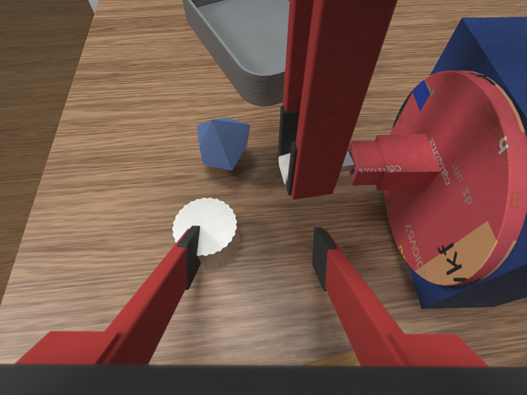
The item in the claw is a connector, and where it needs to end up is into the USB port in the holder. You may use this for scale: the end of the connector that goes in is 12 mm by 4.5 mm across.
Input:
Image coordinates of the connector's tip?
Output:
(349, 158)
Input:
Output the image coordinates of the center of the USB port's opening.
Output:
(351, 163)
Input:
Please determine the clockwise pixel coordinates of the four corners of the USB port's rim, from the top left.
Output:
(350, 150), (355, 170), (352, 175), (348, 156)
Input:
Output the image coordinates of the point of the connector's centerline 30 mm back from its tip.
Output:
(291, 168)
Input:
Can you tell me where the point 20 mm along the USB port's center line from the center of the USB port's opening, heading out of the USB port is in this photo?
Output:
(312, 164)
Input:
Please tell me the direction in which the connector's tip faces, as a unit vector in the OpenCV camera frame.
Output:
[0.98, -0.18, 0.08]
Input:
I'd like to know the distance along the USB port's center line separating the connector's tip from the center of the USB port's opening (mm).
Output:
1.2 mm
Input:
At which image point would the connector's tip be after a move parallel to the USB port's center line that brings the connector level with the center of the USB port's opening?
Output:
(352, 158)
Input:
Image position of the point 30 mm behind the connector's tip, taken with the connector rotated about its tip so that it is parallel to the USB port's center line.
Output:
(290, 159)
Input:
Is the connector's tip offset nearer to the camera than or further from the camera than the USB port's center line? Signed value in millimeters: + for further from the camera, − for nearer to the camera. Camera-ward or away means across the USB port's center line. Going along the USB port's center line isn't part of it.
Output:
-0.5
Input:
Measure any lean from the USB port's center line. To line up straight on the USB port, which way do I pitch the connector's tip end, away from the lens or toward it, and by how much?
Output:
Toward the lens, 4°
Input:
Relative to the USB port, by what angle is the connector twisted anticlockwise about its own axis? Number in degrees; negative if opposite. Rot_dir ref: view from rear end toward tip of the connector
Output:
3
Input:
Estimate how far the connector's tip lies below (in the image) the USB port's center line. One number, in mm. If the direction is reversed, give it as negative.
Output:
-2.4
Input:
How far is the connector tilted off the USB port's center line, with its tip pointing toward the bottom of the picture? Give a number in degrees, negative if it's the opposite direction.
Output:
-9
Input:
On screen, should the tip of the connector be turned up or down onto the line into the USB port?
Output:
down
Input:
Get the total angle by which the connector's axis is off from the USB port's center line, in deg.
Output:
10°
